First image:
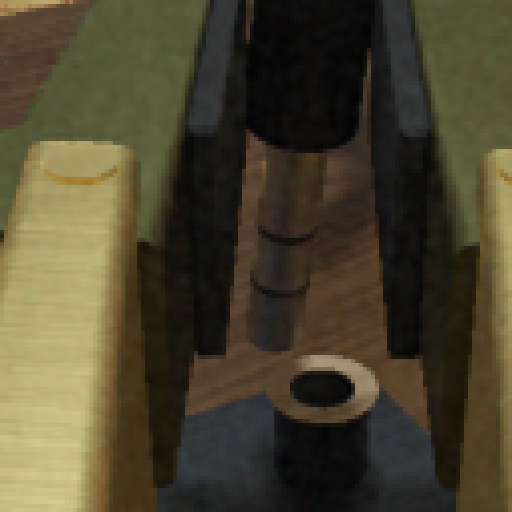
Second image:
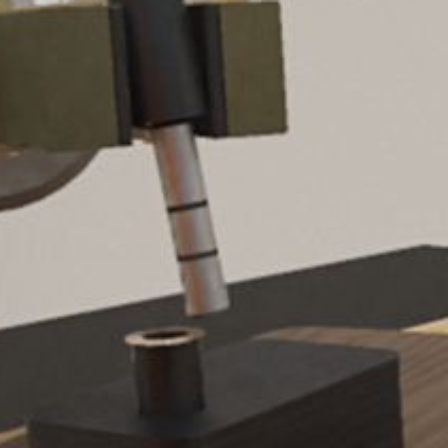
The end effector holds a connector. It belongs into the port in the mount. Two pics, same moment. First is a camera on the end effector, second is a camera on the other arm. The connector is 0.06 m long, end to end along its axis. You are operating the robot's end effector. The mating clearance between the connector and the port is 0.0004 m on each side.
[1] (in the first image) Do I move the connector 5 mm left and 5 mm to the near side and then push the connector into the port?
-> No. That move goes the wrong way. Swing the connector's tail end 6° left and 6° to the far side, pivoting on its tip. Shift the connector 5 mm right and 5 mm to the near side. Then push it straight in.
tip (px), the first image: (272, 338)
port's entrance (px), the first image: (322, 388)
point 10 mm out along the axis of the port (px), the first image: (323, 317)
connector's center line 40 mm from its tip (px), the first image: (311, 33)
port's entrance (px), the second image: (165, 335)
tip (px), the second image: (209, 315)
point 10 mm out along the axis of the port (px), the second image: (160, 271)
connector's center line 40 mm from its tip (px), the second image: (156, 54)
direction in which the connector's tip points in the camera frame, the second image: [0.18, 0.98, 0.11]
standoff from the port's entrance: 3 mm
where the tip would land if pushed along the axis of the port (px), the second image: (211, 336)
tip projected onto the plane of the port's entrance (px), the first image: (272, 360)

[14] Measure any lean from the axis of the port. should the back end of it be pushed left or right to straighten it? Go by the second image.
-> right
